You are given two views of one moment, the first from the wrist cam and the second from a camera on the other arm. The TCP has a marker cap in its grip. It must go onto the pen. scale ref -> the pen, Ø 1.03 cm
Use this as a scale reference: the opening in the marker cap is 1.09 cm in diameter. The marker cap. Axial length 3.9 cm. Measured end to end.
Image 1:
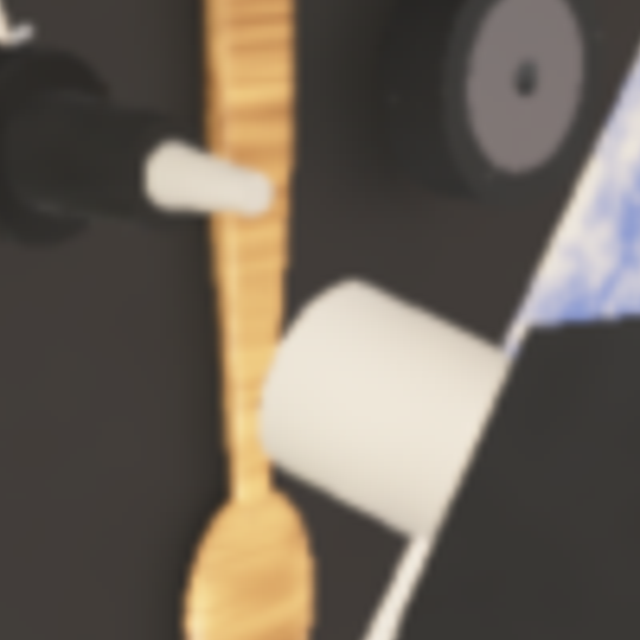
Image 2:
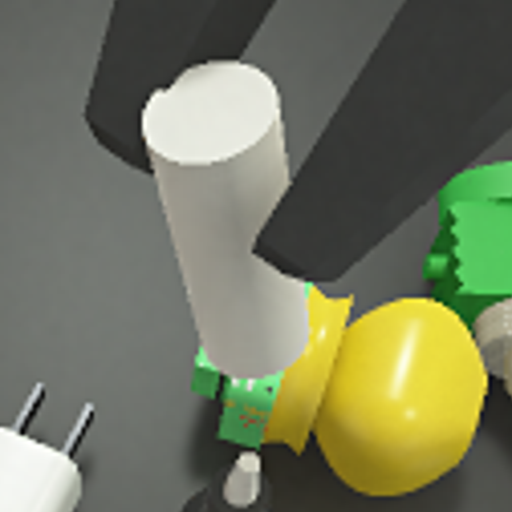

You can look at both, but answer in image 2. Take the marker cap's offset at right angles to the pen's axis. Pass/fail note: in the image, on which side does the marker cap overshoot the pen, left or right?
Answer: Left
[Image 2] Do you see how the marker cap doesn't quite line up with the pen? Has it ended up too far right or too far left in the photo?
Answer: It's ended up too far left.
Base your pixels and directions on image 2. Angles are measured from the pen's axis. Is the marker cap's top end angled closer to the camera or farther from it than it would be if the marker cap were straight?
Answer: It's angled farther from the camera.
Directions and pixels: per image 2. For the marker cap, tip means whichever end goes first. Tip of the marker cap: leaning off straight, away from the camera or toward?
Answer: Toward
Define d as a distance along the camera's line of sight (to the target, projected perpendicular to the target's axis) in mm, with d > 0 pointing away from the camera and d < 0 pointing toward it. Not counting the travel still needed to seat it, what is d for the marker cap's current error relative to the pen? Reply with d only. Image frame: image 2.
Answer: 12
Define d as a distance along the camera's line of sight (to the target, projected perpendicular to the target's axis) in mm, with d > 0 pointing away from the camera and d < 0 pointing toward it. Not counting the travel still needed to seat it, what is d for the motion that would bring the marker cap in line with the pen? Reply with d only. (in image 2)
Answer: -12
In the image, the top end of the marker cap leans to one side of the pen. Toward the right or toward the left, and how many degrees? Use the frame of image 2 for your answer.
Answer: Toward the left, 16°
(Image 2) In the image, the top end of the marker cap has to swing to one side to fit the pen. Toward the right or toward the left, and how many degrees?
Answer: Toward the right, 16°
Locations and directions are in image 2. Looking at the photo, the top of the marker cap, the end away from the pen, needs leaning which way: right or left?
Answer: right
